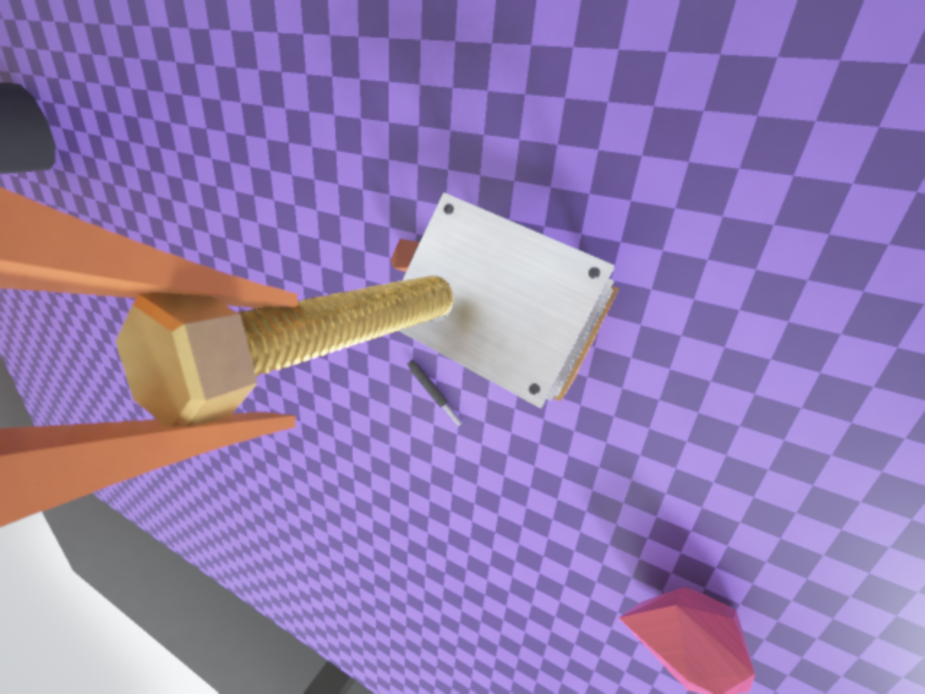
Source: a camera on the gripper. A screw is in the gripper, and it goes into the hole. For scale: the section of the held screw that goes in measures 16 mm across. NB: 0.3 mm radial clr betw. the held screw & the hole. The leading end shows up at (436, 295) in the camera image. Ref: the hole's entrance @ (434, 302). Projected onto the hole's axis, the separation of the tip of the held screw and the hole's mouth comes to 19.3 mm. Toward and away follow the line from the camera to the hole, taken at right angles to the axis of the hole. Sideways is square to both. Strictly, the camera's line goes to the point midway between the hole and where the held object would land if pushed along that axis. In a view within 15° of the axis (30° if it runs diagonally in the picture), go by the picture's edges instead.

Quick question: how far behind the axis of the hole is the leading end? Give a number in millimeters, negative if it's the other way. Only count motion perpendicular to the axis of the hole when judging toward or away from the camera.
-8
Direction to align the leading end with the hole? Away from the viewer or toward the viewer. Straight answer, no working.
Away
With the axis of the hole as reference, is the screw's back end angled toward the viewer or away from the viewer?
Away
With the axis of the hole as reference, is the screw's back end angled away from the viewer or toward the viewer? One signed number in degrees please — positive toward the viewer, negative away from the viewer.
-7
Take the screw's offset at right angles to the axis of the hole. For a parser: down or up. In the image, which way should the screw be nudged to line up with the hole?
down
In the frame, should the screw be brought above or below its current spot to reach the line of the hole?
Below
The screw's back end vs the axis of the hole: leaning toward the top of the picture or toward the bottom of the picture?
Down
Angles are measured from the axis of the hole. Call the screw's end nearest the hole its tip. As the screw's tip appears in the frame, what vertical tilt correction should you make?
Tip tilted down
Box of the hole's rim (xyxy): [416, 282, 452, 321]
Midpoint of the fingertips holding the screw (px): (281, 360)
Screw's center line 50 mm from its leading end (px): (342, 319)
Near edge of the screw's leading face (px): (452, 302)
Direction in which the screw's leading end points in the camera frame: [0.49, -0.23, 0.84]
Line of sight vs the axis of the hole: 22°
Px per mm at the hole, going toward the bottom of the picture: 2.4
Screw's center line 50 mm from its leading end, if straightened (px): (372, 271)
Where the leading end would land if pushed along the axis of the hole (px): (452, 302)
